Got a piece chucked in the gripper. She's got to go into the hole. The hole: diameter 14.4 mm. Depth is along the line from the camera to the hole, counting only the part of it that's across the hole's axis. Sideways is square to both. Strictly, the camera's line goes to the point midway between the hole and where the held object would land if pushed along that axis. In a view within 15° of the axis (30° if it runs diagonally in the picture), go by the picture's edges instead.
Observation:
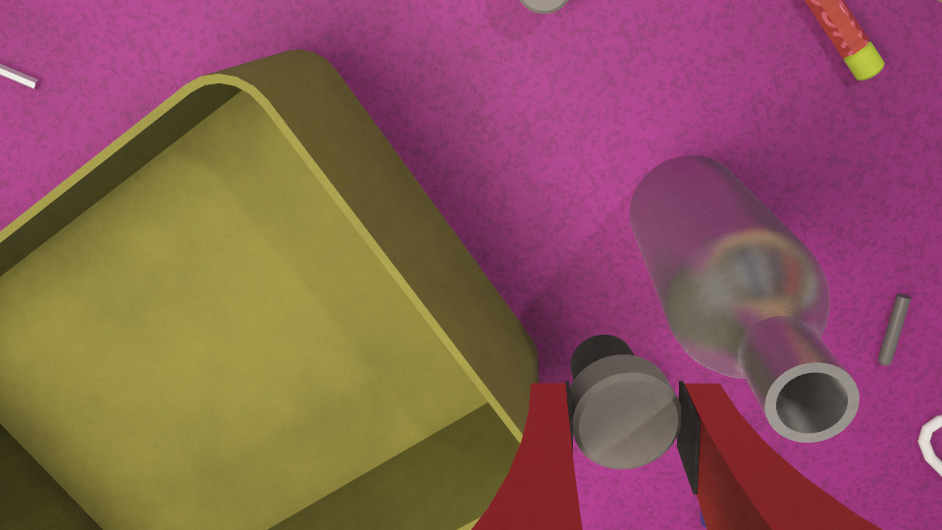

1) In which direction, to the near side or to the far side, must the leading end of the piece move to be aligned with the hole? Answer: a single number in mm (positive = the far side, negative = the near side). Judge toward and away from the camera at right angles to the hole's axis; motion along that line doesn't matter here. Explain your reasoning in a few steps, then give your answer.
Tip at [602, 363], hole at [811, 403]
Gap along the axis ≈ 5.1 mm
Pushed straight in, it lands at [600, 351]
Its miss has a component of 121.2 px to the near side
Scale that way ≈ 4.3 px/mm
Offset = 121.2 / 4.3 = 28.2 mm
Answer: 28.2

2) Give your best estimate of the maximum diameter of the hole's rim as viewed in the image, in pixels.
73 px

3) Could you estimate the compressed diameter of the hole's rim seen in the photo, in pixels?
60 px

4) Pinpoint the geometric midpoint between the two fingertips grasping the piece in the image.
[623, 413]

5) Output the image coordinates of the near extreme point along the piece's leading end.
[589, 337]

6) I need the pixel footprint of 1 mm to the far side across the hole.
4.2

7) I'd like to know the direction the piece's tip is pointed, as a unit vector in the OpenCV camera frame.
[-0.04, -0.33, 0.94]

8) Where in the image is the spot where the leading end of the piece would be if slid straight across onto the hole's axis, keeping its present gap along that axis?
[820, 416]

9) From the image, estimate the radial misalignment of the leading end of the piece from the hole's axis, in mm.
45.2 mm
